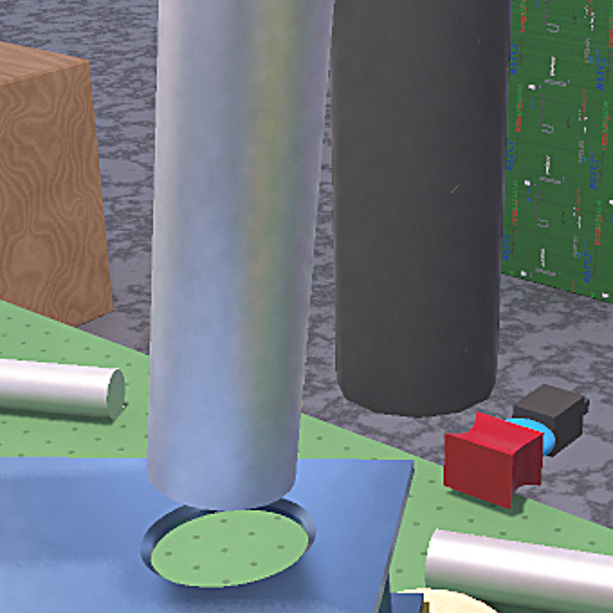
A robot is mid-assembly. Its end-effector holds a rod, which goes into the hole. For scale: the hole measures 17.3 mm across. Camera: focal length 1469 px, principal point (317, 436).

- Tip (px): (221, 472)
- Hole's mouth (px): (228, 537)
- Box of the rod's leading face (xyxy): [147, 436, 295, 510]
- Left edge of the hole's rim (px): (148, 549)
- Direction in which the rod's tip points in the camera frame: [-0.08, 0.88, 0.47]
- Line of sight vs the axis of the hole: 59°
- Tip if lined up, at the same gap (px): (221, 491)
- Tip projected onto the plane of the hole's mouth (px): (228, 517)
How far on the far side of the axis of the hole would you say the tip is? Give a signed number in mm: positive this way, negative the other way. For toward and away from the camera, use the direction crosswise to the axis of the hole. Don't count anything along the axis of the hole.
4.2
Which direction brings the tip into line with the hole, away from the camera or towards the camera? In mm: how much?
Towards, 4.2 mm
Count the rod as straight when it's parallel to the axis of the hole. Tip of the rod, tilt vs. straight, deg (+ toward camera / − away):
-2°
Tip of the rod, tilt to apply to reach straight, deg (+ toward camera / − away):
2°
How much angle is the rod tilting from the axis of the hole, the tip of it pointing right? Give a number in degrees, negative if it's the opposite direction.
-10
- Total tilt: 10°
